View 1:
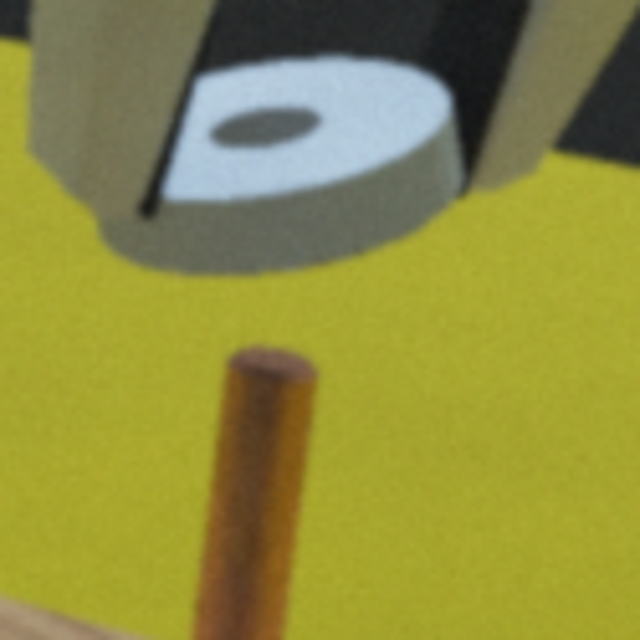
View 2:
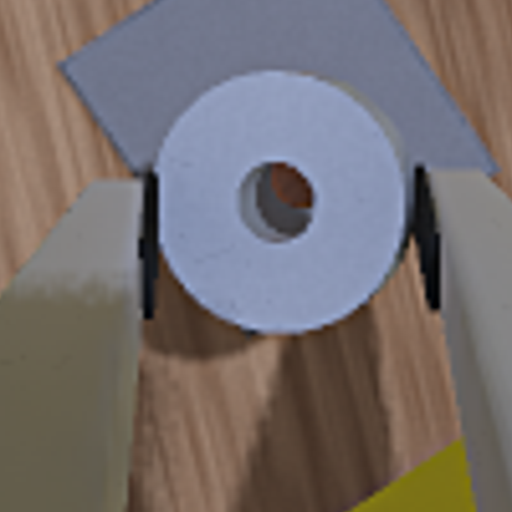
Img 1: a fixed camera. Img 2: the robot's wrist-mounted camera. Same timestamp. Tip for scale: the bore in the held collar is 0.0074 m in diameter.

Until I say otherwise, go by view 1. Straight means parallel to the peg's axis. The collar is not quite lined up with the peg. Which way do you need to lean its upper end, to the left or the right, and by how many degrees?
To the right, 15.8°

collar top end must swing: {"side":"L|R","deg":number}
{"side":"R","deg":15.8}

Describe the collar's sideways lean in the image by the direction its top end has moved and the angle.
Left, 15.8°

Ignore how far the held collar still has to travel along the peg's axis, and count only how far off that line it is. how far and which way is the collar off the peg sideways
1 mm left

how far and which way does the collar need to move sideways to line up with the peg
1 mm right

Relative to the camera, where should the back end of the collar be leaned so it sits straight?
Away from the camera

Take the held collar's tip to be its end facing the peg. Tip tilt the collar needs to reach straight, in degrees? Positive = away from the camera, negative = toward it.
-6.9°
